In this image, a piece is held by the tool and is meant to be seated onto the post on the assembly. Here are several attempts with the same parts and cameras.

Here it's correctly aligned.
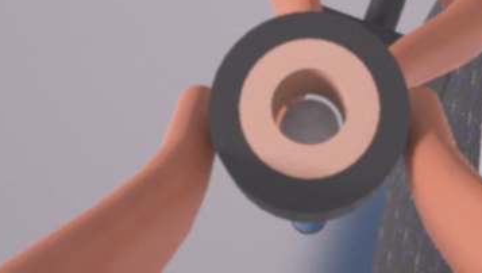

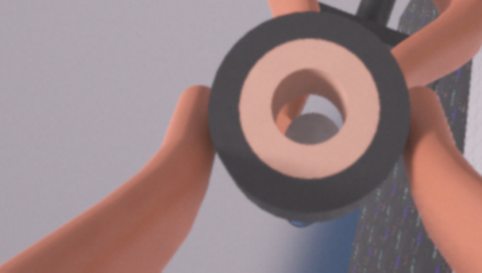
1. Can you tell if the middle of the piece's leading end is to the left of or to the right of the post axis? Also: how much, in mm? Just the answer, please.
Left, 0.6 mm
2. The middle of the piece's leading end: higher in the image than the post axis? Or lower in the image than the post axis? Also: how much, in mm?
Higher, 1.5 mm
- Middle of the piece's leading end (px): (309, 128)
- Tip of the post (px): (312, 141)

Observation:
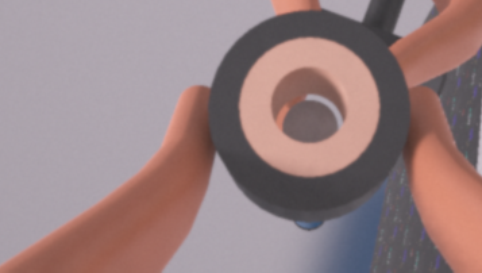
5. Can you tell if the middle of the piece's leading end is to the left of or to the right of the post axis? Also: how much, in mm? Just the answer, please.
Left, 0.1 mm
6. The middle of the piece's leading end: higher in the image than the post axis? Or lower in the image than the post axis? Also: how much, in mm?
Lower, 1.8 mm
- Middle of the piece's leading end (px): (309, 128)
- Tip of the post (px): (310, 127)

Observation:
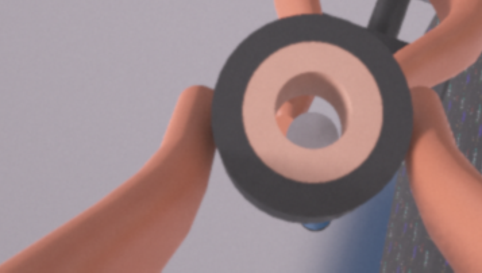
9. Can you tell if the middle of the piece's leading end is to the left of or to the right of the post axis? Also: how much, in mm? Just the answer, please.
Left, 0.7 mm
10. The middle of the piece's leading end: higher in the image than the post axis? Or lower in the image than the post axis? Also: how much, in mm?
Lower, 1.4 mm
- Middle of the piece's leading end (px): (307, 129)
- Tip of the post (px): (312, 138)

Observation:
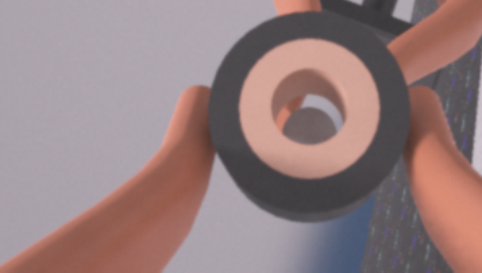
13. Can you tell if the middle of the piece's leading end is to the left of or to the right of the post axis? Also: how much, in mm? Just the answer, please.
0.0 mm
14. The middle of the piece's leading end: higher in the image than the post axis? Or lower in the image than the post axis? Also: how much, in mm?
Lower, 0.6 mm
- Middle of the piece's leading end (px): (309, 128)
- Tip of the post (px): (309, 134)

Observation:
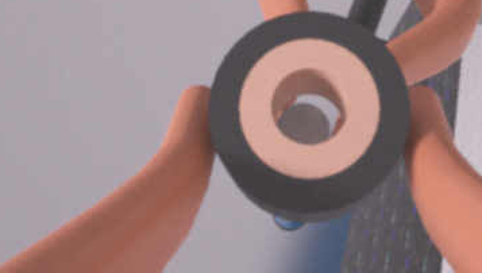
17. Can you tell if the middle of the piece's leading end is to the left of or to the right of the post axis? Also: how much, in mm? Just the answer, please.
Right, 0.8 mm
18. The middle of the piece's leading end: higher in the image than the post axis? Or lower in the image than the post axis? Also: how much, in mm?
Lower, 1.8 mm
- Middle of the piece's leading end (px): (309, 128)
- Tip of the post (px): (302, 130)

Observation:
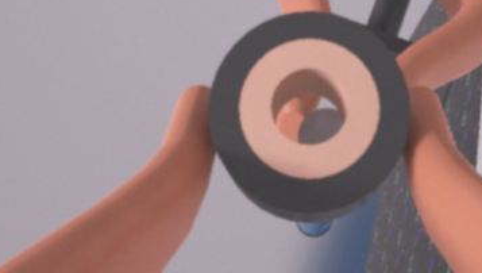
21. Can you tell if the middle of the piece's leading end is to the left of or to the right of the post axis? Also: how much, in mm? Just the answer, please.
Left, 2.9 mm
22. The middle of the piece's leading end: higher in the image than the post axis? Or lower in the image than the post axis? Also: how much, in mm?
Higher, 0.3 mm
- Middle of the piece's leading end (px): (309, 128)
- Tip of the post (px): (326, 136)

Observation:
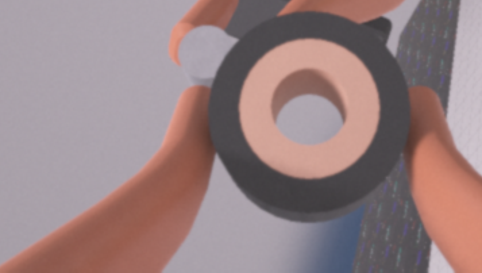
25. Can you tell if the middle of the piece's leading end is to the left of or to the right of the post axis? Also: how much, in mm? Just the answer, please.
Right, 18.2 mm
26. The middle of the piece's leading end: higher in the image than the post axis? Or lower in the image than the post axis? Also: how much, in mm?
Lower, 14.5 mm
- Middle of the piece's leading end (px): (309, 128)
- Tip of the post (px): (205, 51)
